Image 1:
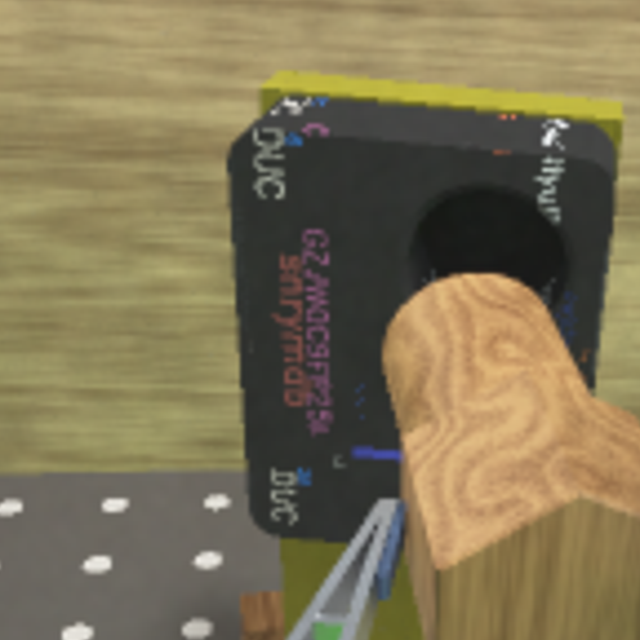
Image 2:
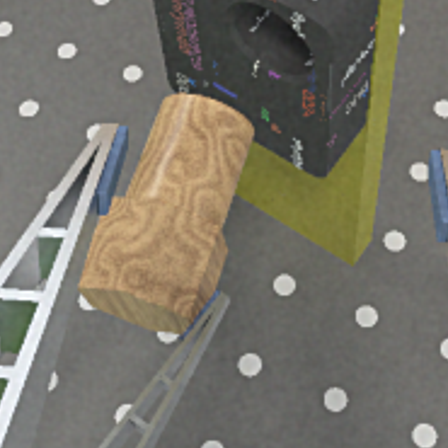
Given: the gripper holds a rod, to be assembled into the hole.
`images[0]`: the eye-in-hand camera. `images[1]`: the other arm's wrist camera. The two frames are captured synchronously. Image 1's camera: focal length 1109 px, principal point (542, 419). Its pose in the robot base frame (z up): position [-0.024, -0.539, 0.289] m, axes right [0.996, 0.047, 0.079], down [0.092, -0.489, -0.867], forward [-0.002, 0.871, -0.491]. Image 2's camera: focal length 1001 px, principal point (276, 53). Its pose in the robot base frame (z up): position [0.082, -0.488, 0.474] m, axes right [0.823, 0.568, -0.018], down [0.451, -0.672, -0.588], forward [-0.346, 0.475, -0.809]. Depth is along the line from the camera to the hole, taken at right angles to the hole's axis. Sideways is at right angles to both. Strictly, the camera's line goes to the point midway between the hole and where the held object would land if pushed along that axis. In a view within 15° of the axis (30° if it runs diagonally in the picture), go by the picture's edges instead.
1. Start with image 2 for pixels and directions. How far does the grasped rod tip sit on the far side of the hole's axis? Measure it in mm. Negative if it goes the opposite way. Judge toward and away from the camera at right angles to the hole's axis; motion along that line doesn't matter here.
1
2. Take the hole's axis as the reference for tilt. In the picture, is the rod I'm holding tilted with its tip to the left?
Yes
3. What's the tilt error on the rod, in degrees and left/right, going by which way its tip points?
19° left
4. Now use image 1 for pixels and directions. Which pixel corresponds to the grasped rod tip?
(469, 349)
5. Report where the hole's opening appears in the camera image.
(486, 270)
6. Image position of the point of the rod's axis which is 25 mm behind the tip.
(500, 432)
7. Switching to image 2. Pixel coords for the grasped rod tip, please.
(208, 118)
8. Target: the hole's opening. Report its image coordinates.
(269, 43)
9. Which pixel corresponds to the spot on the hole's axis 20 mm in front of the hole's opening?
(234, 84)
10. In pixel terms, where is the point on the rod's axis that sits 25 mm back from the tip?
(182, 188)
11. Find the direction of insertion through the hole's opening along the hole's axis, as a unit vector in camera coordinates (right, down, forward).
[0.57, -0.67, 0.48]
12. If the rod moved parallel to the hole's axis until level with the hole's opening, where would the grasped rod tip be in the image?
(270, 46)
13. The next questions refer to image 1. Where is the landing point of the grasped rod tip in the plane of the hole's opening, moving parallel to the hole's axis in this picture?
(487, 276)
